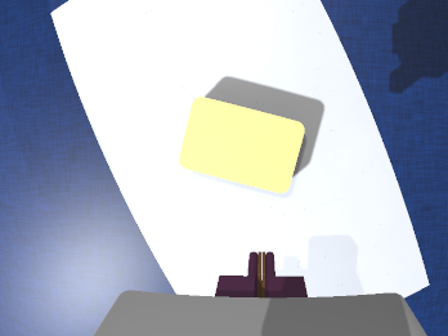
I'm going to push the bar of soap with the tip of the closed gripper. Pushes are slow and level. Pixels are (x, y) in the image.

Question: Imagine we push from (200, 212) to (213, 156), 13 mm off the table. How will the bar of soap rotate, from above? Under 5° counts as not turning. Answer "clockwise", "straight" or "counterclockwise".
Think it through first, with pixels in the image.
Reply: In the image, it goes mostly up.
The center of mass is at (241, 143).
The push's line passes left of the center of mass.
Pushing up, left of the center of mass, turns it clockwise.
Answer: clockwise
